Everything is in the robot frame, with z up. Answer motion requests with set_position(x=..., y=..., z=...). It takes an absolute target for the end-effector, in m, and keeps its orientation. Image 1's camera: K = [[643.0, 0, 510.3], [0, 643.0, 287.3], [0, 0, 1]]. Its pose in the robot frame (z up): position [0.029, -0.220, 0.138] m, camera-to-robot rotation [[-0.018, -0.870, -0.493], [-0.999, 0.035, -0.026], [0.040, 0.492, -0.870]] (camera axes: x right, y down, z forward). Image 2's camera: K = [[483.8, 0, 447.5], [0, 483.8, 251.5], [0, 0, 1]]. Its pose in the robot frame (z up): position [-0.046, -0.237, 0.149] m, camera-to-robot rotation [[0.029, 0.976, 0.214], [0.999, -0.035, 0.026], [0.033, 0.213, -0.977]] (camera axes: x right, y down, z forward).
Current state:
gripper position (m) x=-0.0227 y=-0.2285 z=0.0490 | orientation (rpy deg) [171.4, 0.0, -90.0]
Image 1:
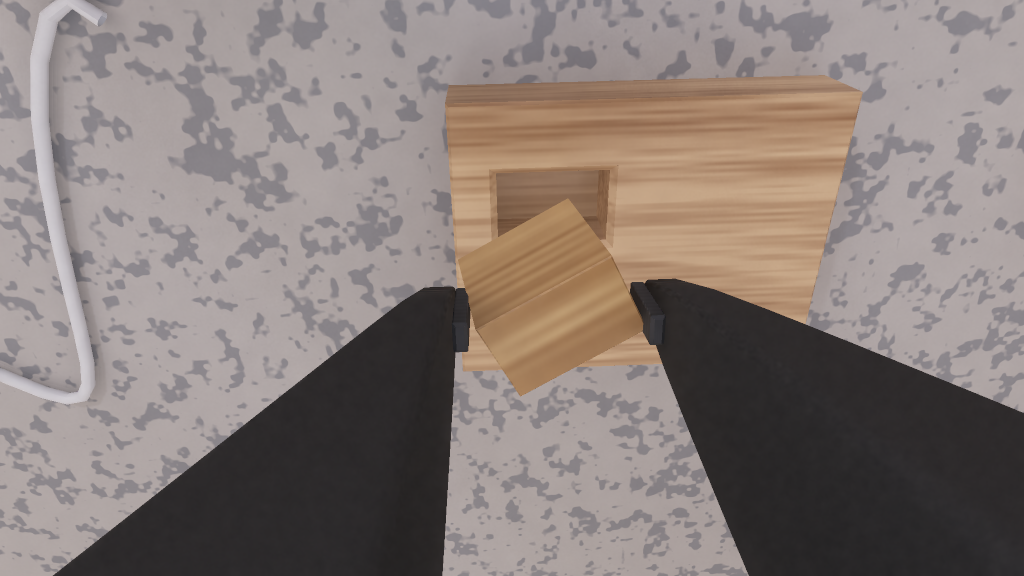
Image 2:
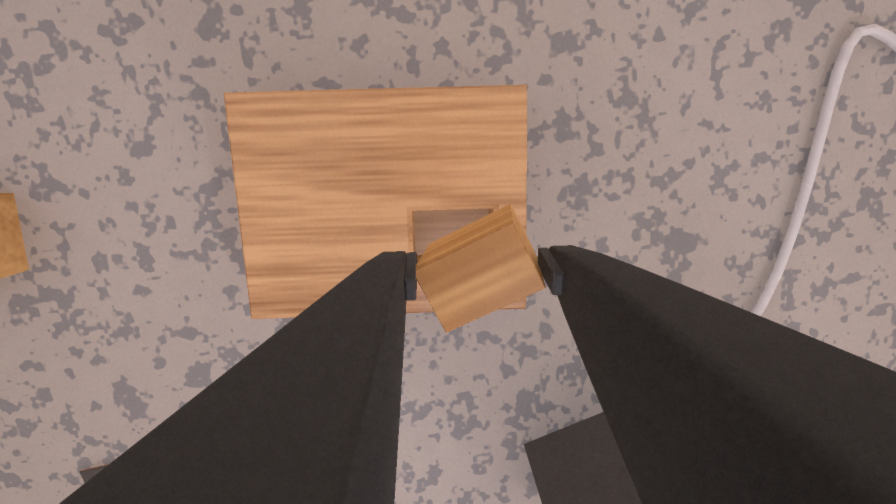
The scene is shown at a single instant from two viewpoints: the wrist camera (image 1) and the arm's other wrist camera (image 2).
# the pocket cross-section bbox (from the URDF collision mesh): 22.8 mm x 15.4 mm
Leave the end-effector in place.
set_position(x=-0.0227, y=-0.2285, z=0.0490)
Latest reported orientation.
[171.4, 0.0, -90.0]
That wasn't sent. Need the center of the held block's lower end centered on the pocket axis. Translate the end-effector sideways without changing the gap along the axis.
set_position(x=-0.0220, y=-0.2345, z=0.0490)
